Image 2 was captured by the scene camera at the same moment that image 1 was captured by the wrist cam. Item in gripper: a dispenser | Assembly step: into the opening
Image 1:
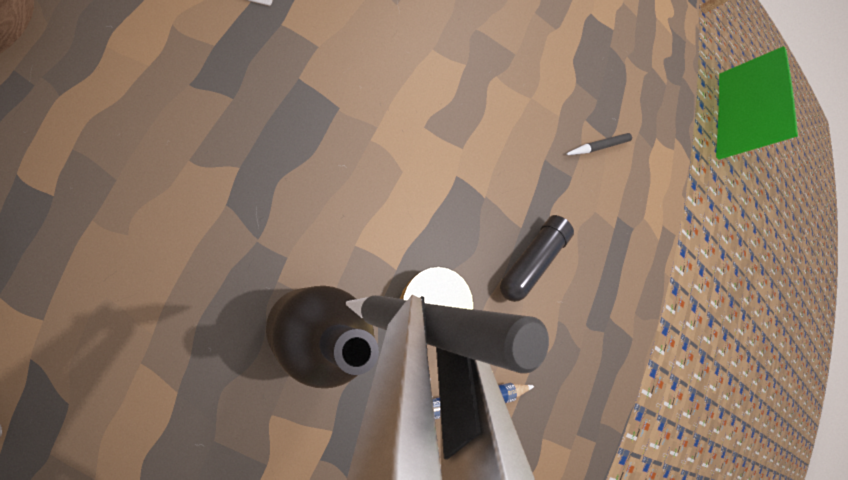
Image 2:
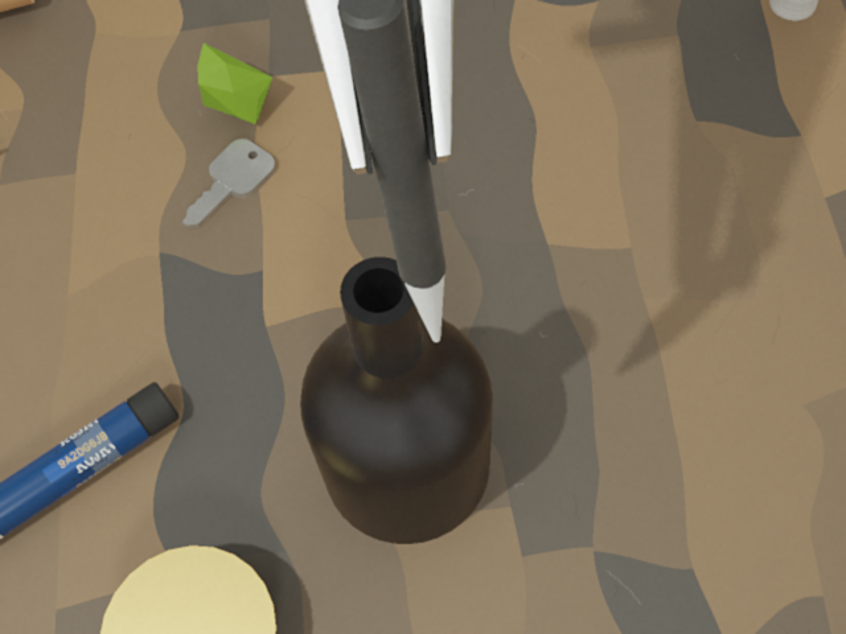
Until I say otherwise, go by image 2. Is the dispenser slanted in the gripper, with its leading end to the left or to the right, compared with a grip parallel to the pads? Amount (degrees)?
4 degrees right
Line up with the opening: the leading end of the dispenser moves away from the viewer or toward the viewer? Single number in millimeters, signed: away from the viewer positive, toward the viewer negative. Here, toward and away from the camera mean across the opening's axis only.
16.2
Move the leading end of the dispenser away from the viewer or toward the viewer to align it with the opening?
away
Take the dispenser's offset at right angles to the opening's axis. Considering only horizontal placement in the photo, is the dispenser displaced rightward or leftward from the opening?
It's displaced rightward.
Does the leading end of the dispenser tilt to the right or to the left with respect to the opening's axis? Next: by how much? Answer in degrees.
3 degrees right
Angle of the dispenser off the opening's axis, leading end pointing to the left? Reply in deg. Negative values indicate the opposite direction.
-3
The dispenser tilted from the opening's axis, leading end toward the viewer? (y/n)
yes
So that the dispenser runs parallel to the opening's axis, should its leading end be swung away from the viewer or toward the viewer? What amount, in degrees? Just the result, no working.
2 degrees away
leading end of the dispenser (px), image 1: [348, 303]
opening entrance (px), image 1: [356, 352]
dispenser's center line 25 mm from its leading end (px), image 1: [367, 308]
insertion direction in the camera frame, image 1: [-0.41, 0.13, 0.91]
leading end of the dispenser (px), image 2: [436, 338]
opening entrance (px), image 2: [378, 290]
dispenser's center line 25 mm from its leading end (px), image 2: [426, 286]
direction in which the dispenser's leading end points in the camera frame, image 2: [0.10, 0.47, 0.88]
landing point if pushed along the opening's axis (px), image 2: [436, 343]
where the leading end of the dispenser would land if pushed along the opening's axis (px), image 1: [346, 303]
